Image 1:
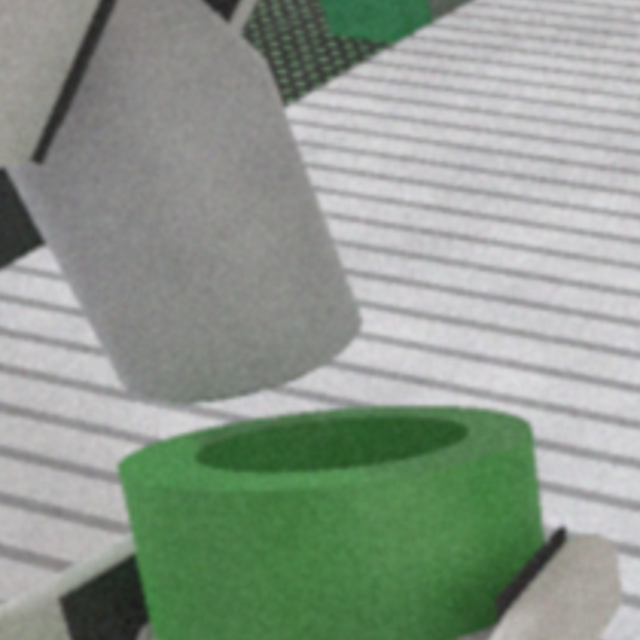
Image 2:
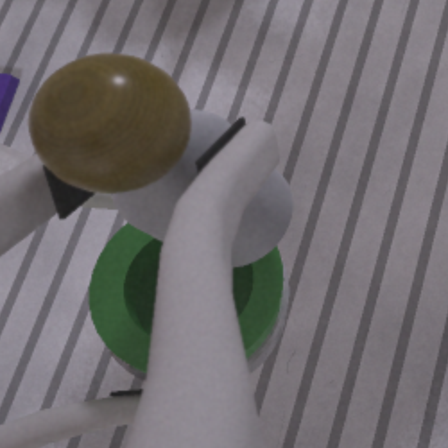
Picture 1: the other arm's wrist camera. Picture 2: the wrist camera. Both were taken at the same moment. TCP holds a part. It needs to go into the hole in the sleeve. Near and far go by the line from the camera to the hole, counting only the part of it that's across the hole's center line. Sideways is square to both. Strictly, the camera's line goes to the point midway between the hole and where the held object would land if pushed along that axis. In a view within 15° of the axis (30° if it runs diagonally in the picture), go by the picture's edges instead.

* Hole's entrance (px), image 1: [337, 441]
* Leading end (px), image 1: [246, 348]
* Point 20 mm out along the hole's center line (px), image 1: [301, 223]
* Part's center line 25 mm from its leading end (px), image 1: [130, 91]
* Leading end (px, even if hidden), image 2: [238, 213]
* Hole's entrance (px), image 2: [190, 282]
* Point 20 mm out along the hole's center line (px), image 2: [179, 262]
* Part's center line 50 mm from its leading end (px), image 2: [93, 108]
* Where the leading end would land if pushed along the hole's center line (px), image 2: [239, 222]
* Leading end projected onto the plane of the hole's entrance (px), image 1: [259, 422]
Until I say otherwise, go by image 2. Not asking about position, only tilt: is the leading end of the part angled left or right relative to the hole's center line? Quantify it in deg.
Right, 20 degrees
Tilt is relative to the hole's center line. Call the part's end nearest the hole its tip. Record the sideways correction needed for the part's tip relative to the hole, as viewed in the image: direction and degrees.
Left, 20°
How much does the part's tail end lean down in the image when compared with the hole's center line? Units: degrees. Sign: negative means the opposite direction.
0
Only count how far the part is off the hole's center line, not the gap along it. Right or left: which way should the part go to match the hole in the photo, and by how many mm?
Left, 7.1 mm
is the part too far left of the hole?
no
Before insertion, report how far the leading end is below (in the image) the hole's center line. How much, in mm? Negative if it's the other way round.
-13.0
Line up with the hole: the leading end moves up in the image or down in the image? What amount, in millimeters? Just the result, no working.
Down, 13.0 mm
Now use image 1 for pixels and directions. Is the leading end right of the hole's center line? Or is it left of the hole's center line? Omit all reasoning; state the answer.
Left
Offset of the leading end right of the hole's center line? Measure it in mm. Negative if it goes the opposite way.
-6.4
